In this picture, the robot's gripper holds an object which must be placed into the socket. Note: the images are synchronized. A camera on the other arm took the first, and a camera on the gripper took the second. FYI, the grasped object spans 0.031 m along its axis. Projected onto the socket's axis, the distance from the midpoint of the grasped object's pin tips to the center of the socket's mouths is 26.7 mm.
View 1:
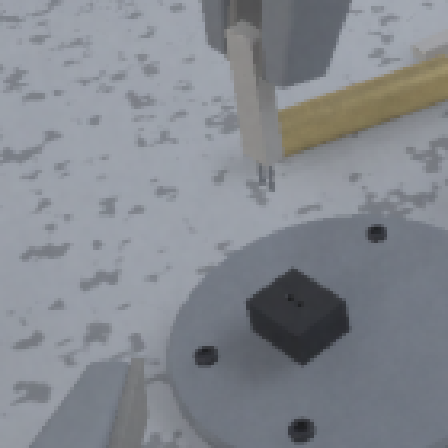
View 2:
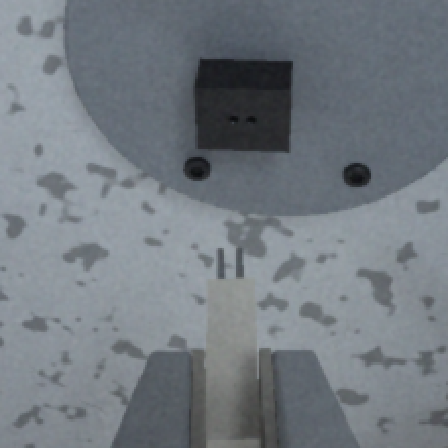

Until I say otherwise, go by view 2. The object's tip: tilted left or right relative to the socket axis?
Left
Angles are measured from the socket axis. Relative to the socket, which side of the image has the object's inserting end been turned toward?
Left
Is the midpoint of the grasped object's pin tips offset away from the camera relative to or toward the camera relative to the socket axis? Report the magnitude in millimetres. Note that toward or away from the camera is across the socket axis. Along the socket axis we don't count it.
Away, 1.3 mm
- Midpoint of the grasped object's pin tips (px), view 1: (267, 186)
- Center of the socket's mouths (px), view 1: (295, 300)
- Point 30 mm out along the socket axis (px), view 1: (270, 167)
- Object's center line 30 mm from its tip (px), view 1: (247, 35)
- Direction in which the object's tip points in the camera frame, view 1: [0.07, 0.80, 0.60]
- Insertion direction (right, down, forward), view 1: [0.12, 0.83, 0.54]
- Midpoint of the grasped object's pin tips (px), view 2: (230, 250)
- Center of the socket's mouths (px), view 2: (243, 120)
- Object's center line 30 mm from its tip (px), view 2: (232, 441)
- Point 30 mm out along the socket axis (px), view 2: (227, 261)
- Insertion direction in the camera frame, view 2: [0.09, -0.60, 0.79]
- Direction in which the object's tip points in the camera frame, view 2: [0.01, -0.61, 0.79]
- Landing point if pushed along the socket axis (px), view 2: (243, 127)
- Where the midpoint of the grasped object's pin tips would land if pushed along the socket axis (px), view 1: (289, 304)
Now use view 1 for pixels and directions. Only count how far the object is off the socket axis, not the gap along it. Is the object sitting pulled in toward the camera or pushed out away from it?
Pulled in toward the camera, 0.8 mm.
